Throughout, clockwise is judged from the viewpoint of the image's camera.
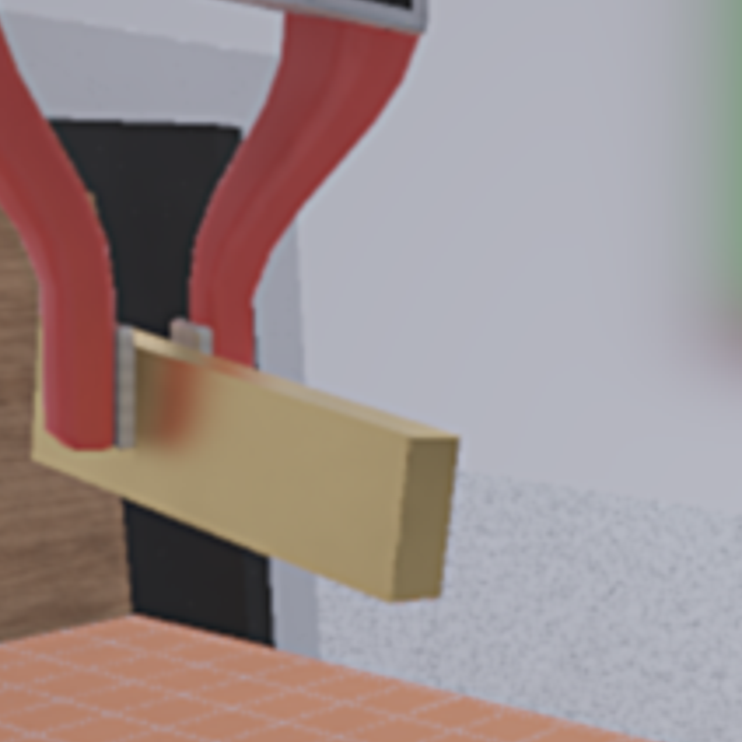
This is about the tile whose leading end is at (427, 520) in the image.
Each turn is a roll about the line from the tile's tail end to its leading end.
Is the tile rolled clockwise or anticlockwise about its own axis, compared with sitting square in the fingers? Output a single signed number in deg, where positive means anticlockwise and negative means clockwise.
-4
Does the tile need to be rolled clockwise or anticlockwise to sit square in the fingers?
Anticlockwise
